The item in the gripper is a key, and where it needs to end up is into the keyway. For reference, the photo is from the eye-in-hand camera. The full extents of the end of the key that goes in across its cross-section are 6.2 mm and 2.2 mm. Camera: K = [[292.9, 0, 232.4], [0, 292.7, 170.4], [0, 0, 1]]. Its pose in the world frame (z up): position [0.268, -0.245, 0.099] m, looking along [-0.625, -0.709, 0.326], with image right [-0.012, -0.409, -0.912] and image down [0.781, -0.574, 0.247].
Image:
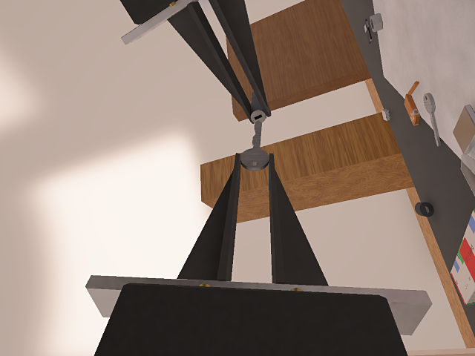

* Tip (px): [258, 121]
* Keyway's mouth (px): [258, 117]
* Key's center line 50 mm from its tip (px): [254, 166]
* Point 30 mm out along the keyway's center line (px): [258, 135]
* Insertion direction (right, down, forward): [0.08, -0.59, 0.81]
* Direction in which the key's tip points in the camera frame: [0.12, -0.71, 0.69]
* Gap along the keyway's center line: 8.4 mm
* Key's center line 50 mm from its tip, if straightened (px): [257, 156]
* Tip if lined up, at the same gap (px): [258, 121]
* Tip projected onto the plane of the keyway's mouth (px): [258, 117]

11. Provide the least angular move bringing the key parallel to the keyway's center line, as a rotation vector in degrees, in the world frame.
[-1, 6, 8]

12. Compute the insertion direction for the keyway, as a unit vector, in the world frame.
[-0.96, -0.27, 0.05]

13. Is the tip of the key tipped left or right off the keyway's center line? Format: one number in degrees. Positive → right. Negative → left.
3

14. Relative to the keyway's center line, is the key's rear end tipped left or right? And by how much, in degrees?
Left, 3 degrees

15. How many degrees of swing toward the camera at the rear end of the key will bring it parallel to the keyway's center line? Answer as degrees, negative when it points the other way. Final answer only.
10

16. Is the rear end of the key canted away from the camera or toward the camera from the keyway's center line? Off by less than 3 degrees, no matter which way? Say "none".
Away

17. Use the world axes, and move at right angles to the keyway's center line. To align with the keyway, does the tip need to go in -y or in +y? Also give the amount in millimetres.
0.0 mm

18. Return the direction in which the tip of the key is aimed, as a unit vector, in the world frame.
[-0.99, -0.13, -0.06]

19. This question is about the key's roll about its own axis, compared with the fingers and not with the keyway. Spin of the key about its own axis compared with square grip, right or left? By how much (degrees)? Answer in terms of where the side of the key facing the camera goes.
Hard to tell from this view: somewhere between 17 degrees left and 17 degrees right. I'd look again from closer, or from another side.

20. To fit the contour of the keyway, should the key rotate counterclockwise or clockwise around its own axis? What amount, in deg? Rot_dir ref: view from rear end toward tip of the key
Can't tell exactly from this view: probably between 18 degrees counterclockwise and 52 degrees counterclockwise. A closer look or another angle would help.
